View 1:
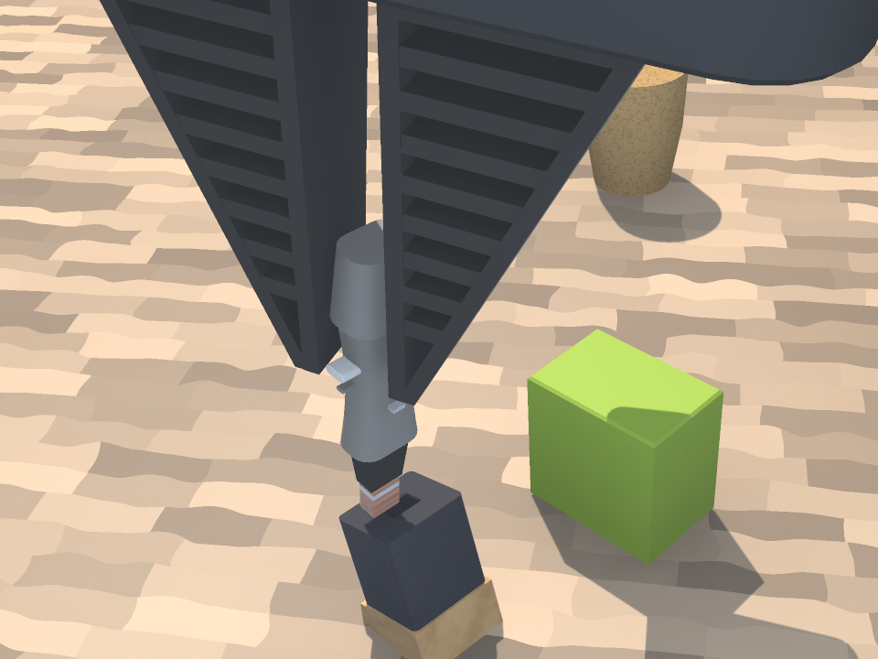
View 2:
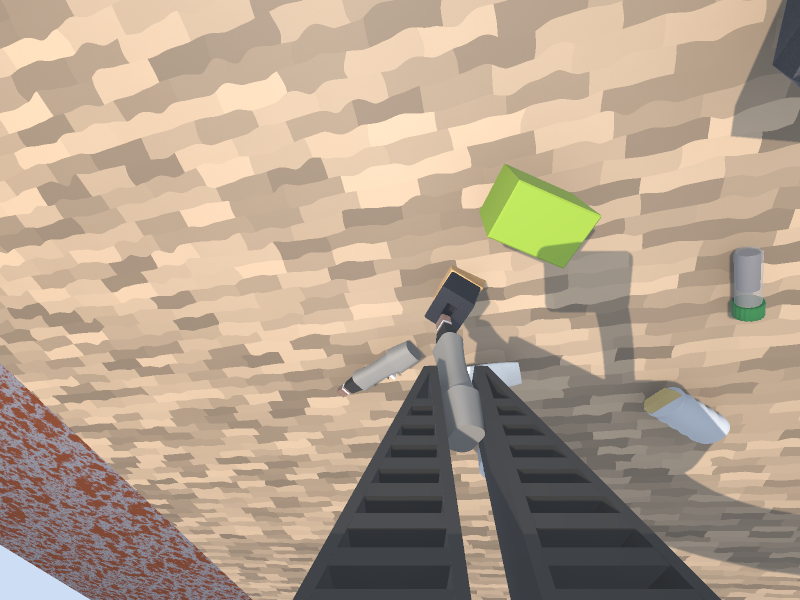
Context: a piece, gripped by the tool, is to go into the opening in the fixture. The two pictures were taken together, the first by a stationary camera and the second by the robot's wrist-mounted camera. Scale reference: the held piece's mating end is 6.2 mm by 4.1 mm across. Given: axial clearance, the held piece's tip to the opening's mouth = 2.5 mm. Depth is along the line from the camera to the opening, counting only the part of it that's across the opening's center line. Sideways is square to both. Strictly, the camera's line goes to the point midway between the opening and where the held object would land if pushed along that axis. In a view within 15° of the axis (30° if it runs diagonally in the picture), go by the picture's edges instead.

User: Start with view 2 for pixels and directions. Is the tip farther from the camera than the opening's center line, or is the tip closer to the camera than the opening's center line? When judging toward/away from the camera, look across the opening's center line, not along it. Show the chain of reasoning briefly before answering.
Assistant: View 2: tip at [442, 319], opening at [448, 311]
View 1: tip at [379, 504], opening at [399, 505]
Let g be the gap along the axis, d the offset away from view 2's camera, and s the offset to the right in view 2
s ≈ -0.5 mm
In view 2 it looks 4.7 mm out along the axis: 0.48 g + 0.88 d = 4.7
In view 1 it looks 1.2 mm out along the axis: 0.86 g - 0.29 d - 0.43 s = 1.2
Solving: g = 2.5 mm, d = 4.0 mm
Answer: Farther

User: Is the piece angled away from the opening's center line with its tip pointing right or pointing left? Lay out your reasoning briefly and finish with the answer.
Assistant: Tip at [442, 319]
50 mm back along its center line: [459, 408]
If it were straight, that would be at [407, 387]
The difference has a component of 56.3 px right
At about 3.1 px/mm, that's 56.3 / 3.1 = 18.2 mm
Its rear end leans asin(18.2 / 50) = 21° that way, so its tip points left
Answer: Left

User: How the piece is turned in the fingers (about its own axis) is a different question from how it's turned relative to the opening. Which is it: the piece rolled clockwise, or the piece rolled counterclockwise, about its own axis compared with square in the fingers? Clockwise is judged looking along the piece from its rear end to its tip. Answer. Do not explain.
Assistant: Clockwise

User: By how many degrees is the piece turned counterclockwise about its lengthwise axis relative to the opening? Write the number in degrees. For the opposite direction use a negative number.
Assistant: 0
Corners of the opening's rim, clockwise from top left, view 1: [379, 511], [405, 493], [420, 500], [393, 518]
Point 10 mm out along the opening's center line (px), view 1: [386, 461]
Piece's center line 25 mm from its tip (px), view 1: [378, 408]
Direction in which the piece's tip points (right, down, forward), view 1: [-0.03, 0.77, 0.64]
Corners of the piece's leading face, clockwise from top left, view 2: [442, 313], [450, 316], [443, 326], [435, 323]
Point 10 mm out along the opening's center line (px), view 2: [443, 321]
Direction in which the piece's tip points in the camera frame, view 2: [0.00, -0.53, 0.85]
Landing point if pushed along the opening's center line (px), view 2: [444, 317]
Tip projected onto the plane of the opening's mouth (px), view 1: [383, 515]
